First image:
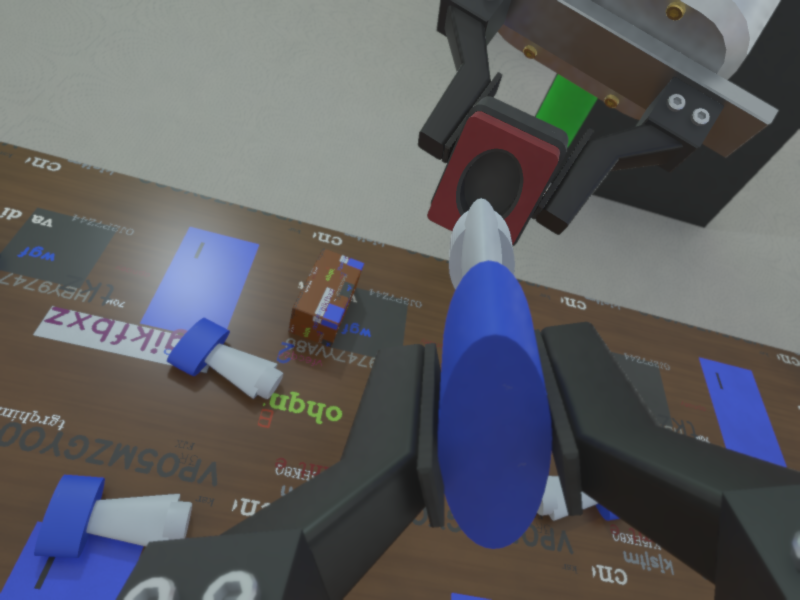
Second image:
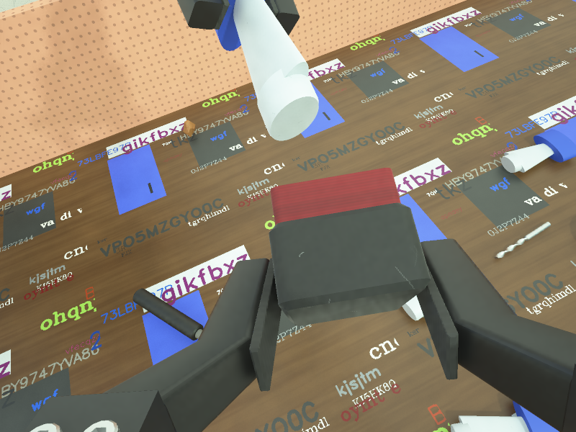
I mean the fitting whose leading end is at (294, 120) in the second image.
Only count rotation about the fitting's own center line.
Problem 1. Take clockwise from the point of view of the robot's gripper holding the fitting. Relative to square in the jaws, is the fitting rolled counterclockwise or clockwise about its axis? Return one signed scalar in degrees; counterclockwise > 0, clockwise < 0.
-7
